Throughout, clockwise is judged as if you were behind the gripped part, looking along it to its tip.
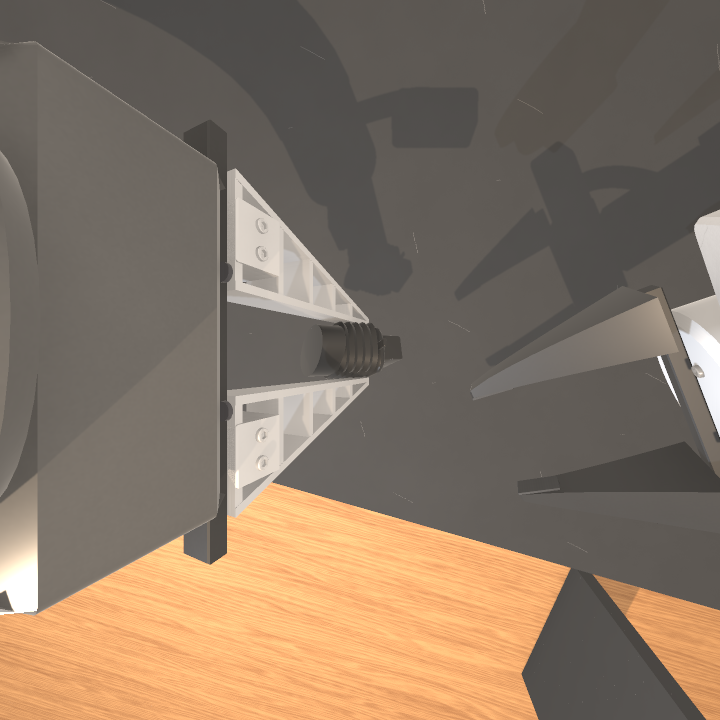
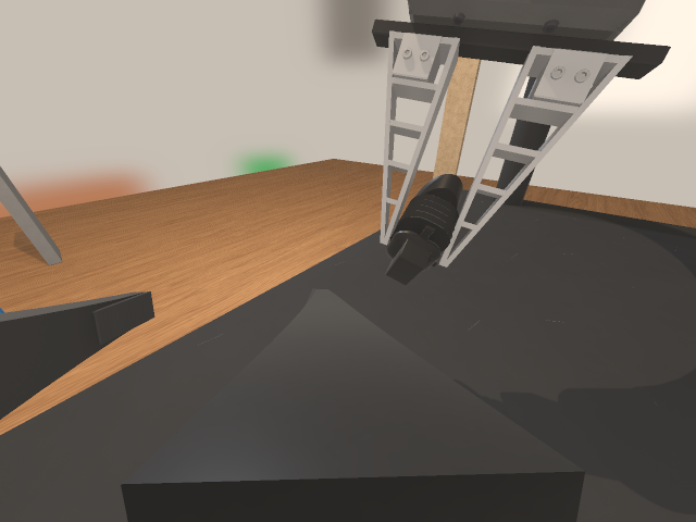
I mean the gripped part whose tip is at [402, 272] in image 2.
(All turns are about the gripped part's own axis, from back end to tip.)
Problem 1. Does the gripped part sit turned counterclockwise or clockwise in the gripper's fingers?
Counterclockwise
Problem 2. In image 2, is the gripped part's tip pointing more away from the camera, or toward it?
Toward
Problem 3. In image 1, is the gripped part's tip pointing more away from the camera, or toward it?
Away
